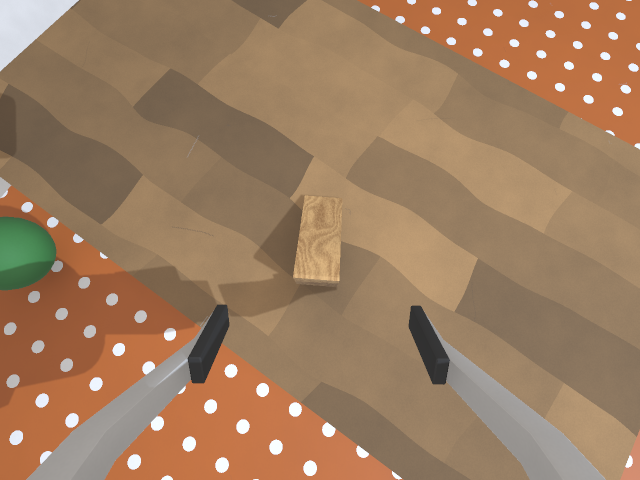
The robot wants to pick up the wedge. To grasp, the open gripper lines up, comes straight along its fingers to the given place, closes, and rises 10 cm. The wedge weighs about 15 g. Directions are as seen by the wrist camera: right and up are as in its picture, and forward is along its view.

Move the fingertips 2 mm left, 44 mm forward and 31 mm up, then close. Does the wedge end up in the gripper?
Yes

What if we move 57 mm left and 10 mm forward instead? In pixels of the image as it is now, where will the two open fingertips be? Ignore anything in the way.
(124, 310) and (294, 311)

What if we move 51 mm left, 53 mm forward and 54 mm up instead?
(173, 212) and (308, 213)
